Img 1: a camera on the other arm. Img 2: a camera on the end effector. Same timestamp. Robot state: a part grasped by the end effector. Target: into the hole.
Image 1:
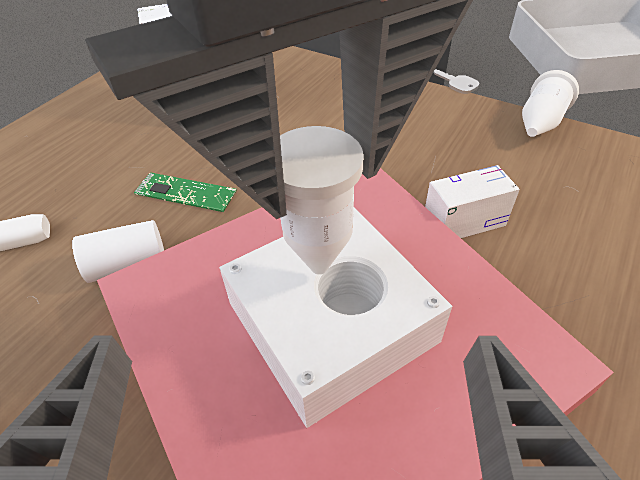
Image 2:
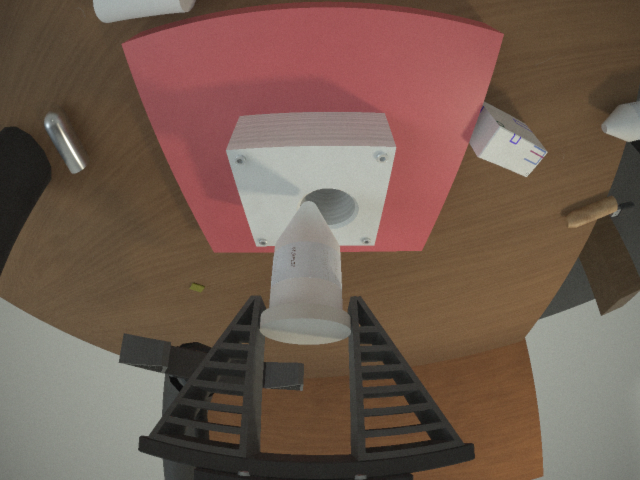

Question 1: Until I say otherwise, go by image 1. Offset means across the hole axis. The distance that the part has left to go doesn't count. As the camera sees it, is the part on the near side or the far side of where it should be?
the far side
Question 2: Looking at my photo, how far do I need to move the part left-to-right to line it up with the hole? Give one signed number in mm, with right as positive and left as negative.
+13.5 mm
